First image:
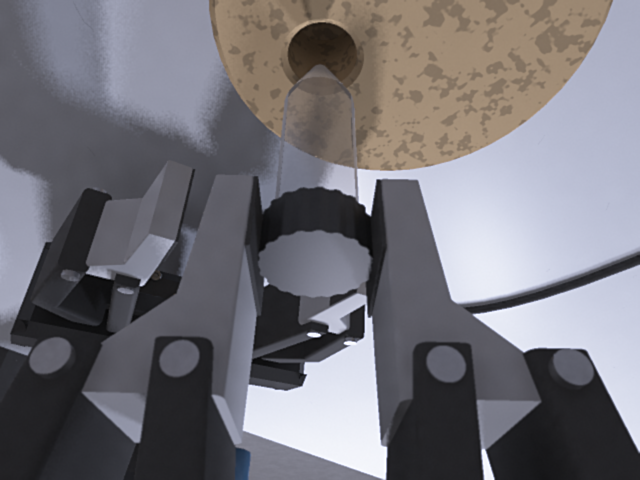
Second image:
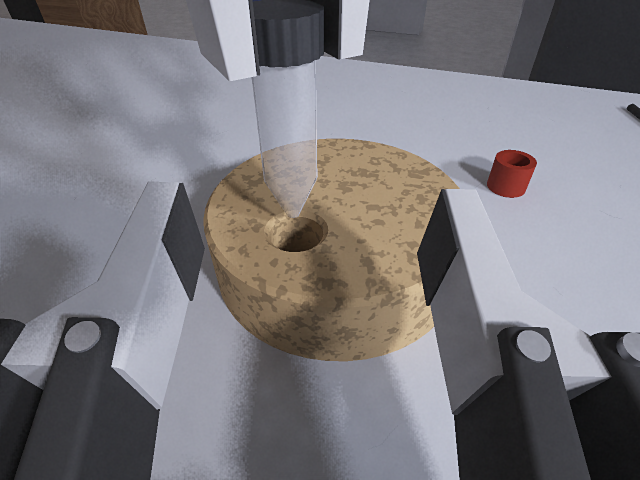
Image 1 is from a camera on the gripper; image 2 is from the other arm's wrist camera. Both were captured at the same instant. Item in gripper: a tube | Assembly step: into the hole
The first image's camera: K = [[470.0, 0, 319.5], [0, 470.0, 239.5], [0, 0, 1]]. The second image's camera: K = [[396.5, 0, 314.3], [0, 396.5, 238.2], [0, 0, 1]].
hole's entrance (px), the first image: (322, 59)
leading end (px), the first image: (319, 71)
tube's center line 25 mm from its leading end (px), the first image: (318, 136)
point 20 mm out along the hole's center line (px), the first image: (321, 106)
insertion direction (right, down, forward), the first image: [0.01, -0.79, 0.62]
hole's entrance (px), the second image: (296, 229)
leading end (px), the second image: (293, 214)
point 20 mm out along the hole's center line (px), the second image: (292, 180)
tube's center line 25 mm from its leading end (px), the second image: (288, 145)
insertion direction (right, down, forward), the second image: [0.02, 0.74, 0.67]
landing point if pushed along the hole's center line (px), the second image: (294, 229)
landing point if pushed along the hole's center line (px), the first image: (320, 57)
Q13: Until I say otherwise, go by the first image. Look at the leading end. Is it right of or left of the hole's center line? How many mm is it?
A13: left, 0.5 mm
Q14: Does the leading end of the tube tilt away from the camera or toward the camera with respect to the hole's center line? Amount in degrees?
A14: 0°
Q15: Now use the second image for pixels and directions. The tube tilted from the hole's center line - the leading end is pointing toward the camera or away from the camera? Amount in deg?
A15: 0°
